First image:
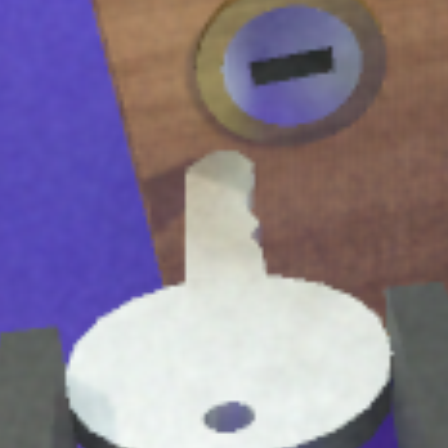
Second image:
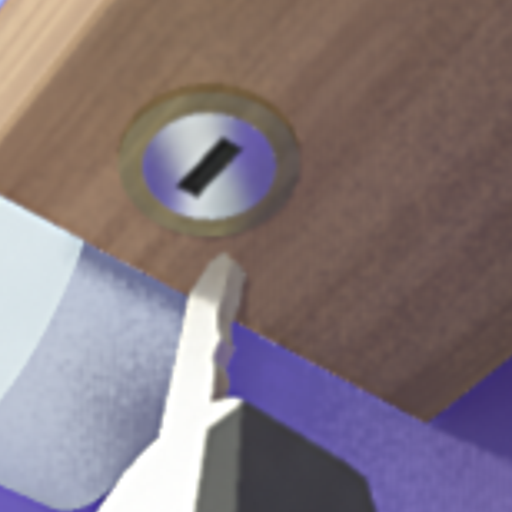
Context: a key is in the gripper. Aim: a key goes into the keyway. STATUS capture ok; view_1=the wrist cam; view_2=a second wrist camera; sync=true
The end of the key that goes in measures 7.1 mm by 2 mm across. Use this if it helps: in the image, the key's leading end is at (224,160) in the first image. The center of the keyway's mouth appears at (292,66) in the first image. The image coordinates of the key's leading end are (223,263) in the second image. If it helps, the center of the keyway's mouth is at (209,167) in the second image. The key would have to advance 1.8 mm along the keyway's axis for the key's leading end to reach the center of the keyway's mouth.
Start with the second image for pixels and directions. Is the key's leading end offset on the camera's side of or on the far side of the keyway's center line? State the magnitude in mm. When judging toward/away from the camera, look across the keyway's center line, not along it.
11.1 mm to the far side
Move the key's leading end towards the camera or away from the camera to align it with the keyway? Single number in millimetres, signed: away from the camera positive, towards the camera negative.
-11.1
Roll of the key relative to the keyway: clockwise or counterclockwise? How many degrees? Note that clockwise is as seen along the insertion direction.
5° clockwise
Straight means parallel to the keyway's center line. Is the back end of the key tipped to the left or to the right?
left
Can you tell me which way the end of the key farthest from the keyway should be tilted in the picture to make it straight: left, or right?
Right
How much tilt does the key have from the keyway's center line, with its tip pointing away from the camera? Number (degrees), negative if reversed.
3
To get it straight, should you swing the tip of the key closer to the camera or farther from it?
closer
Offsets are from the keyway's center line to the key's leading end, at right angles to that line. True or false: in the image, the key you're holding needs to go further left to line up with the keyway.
True
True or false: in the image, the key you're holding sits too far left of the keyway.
False
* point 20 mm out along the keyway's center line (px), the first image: (315,188)
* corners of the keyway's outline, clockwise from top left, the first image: (248,62), (331,46), (335,70), (253,86)
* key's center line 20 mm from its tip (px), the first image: (227,266)
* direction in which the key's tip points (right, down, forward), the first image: [-0.02, -0.49, 0.87]
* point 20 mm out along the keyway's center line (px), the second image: (208,307)
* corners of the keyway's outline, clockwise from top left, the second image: (221,135), (244,148), (196,198), (174,186)
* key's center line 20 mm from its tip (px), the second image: (198,397)
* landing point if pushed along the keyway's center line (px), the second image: (223,251)
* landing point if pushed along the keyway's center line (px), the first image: (223,149)
